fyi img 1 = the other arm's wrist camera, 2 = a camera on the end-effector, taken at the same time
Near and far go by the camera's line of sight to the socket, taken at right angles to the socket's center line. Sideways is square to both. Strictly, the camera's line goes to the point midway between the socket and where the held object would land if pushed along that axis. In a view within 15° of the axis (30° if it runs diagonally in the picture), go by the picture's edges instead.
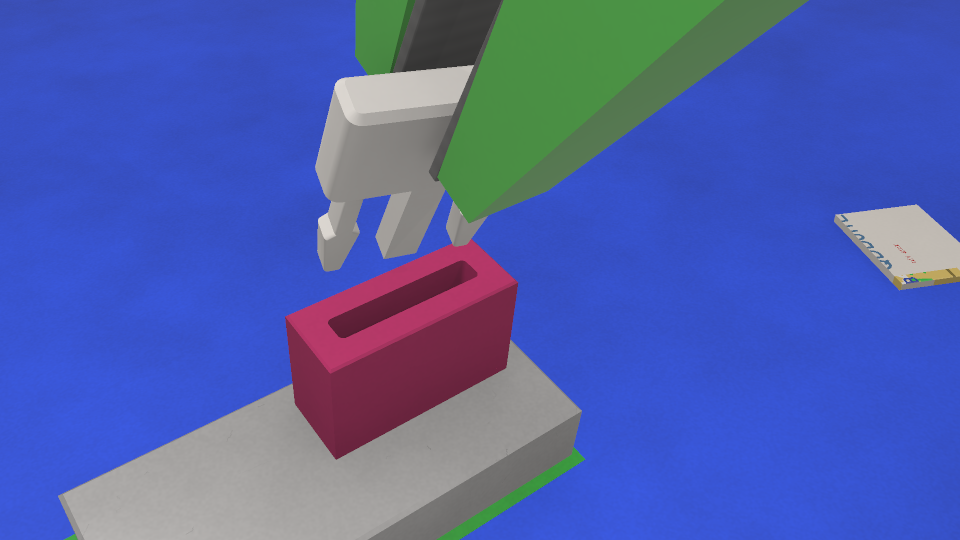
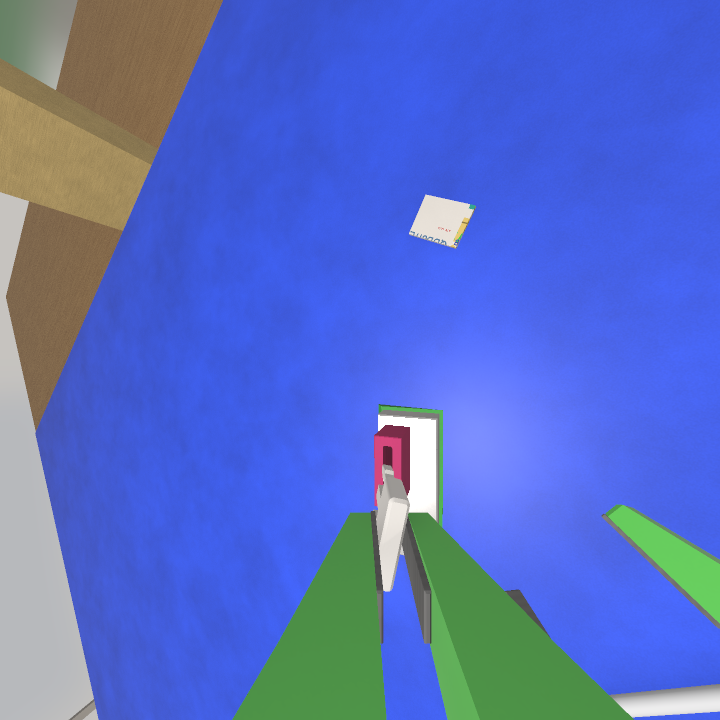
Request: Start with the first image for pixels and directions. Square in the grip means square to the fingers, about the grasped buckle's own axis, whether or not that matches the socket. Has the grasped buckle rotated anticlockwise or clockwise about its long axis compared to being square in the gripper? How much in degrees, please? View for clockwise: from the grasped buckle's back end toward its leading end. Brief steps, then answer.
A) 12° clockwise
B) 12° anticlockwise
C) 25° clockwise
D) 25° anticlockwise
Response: Across its leading end, its midline runs from (320, 260) to (464, 233)
Square in the fingers, that would run from (326, 274) to (457, 221)
So it's rolled about 12° clockwise
Answer: A
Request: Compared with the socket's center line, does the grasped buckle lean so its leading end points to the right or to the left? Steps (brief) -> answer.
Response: Leading end at (394, 246)
30 mm back along its center line: (445, 126)
If it were straight, that would be at (396, 77)
The difference has a component of 49.1 px to the right
At about 7.69 px/mm, that's 49.1 / 7.69 = 6.4 mm
Its back end leans asin(6.4 / 30) = 12° that way, so its leading end points to the left
Answer: Left
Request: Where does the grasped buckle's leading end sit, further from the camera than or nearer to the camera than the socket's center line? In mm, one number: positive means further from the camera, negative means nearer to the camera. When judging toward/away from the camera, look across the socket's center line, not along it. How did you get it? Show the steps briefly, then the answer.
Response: The first image: leading end at (394, 246), socket at (405, 297)
The second image: leading end at (381, 490), socket at (387, 472)
Let g be the gap along the axis, d the offset away from the first image's camera, and s the offset to the right in the first image
s ≈ -1.8 mm
In the first image it looks 7.9 mm out along the axis: 0.71 g + 0.71 d + 0.01 s = 7.9
In the second image it looks 1.9 mm across the axis (right is positive): -1.0 d + 0.06 s = 1.9
Solving: g = 13.2 mm, d = -2.0 mm
Answer: -2.0
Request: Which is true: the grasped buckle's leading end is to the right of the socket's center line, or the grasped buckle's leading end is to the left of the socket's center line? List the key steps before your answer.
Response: Leading end at (394, 246), socket at (405, 297)
Gap along the axis ≈ 13.2 mm
Pushed straight in, it lands at (394, 305)
Its miss has a component of 10.9 px to the left
Scale that way ≈ 6.02 px/mm
Offset = 10.9 / 6.02 = 1.8 mm
Answer: Left
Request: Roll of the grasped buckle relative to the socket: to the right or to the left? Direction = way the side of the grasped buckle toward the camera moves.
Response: Left
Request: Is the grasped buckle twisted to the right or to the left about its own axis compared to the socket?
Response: Left
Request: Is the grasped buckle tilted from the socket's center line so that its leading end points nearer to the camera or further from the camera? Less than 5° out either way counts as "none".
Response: Further
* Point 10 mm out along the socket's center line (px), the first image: (406, 253)
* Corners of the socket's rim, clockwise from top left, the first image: (325, 321), (463, 259), (480, 275), (341, 340)
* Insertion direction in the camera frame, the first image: [-0.07, 0.73, 0.68]
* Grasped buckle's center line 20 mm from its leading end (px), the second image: (385, 514)
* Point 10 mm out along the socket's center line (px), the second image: (382, 481)
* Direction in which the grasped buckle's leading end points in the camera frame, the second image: [0.00, 0.00, 1.00]
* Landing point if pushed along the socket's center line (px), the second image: (388, 478)
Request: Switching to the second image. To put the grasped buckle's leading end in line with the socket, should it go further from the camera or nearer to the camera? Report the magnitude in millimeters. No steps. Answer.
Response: 2.0 mm nearer
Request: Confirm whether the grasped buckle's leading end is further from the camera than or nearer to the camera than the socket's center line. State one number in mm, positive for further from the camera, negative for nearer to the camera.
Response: +2.0
